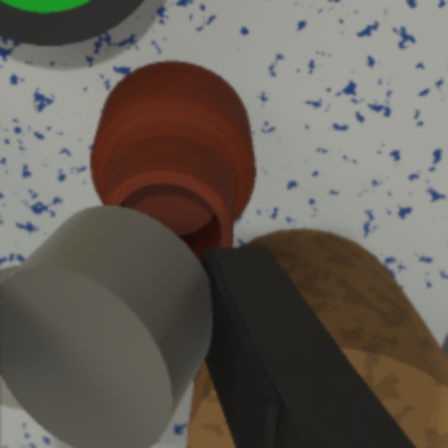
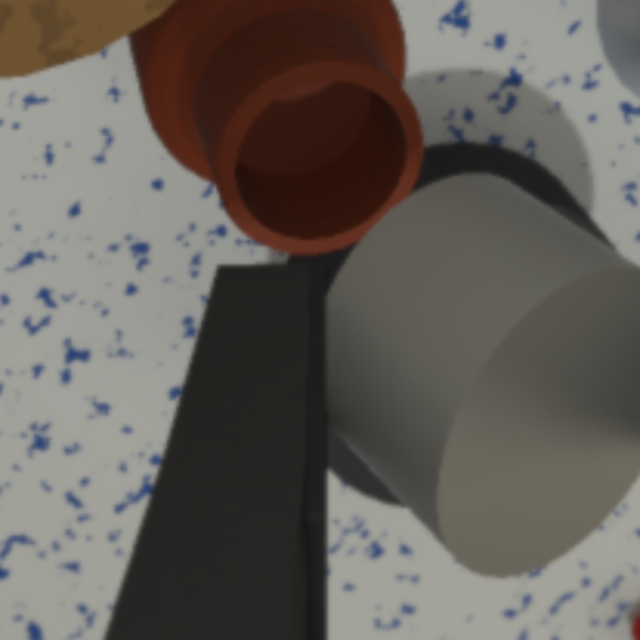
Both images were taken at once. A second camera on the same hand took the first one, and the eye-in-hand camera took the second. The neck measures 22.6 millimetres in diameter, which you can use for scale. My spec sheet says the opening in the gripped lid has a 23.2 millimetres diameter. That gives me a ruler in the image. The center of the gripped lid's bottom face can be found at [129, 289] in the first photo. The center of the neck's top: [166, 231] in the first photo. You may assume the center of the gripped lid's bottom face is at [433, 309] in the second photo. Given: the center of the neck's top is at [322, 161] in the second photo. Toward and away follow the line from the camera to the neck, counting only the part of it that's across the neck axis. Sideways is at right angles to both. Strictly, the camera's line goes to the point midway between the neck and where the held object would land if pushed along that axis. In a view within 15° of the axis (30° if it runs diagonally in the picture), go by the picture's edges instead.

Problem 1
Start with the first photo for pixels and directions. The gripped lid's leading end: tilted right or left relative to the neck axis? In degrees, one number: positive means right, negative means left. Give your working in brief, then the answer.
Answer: Leading end at [129, 289]
10 mm back along its center line: [98, 329]
If it were straight, that would be at [122, 335]
The difference has a component of 24.6 px left
At about 7.52 px/mm, that's 24.6 / 7.52 = 3.3 mm
Its tail end leans asin(3.3 / 10) = 19° that way, so its leading end points right
=> 19

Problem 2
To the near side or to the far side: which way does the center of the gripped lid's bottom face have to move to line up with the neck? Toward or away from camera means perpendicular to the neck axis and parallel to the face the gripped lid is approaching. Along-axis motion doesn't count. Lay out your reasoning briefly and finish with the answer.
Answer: The first photo: leading end at [129, 289], neck at [166, 231]
The second photo: leading end at [433, 309], neck at [322, 161]
Let g be the gap along the axis, d the offset away from the first photo's camera, and s the offset to the right in the first photo
s ≈ -4.9 mm
In the first photo it looks 8.7 mm out along the axis: 0.53 g + 0.85 d + 0.03 s = 8.7
In the second photo it looks 16.2 mm out along the axis: 0.54 g - 0.76 d - 0.35 s = 16.2
Solving: g = 22.1 mm, d = -3.4 mm
=> Far side

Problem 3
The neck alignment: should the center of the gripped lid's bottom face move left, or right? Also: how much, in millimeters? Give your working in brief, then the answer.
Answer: Leading end at [129, 289], neck at [166, 231]
Gap along the axis ≈ 22.0 mm
Pushed straight on, it lands at [139, 210]
Its miss has a component of 29.1 px left
Scale that way ≈ 5.89 px/mm
Offset = 29.1 / 5.89 = 4.9 mm
=> 4.9 mm right
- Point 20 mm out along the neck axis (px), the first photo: [161, 306]
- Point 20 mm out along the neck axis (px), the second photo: [376, 271]
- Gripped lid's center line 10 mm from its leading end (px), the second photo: [507, 370]
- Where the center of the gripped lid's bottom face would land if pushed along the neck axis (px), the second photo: [366, 185]

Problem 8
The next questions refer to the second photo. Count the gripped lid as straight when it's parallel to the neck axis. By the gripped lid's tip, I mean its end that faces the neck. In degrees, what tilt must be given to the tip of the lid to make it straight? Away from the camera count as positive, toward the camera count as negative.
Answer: +8°

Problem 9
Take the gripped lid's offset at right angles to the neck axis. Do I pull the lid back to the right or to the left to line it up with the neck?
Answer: left
